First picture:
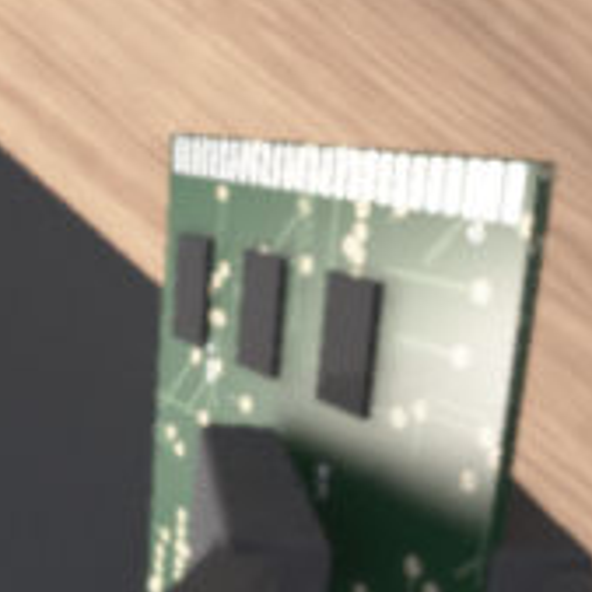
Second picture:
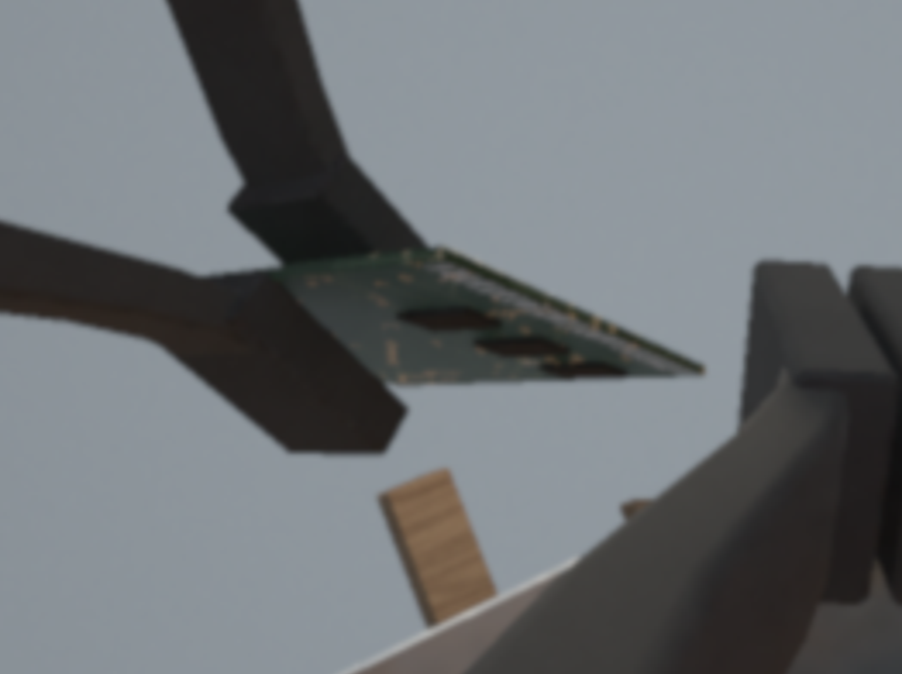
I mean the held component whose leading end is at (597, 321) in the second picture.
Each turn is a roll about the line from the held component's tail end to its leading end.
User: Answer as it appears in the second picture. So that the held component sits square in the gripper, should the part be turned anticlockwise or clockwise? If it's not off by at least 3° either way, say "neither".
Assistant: clockwise
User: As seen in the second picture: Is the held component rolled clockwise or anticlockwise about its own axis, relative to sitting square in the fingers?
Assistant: anticlockwise
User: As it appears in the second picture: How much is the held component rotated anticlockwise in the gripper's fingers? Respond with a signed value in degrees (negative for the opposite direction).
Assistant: 24
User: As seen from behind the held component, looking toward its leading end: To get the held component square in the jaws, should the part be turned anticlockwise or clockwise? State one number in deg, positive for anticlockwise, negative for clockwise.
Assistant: 24
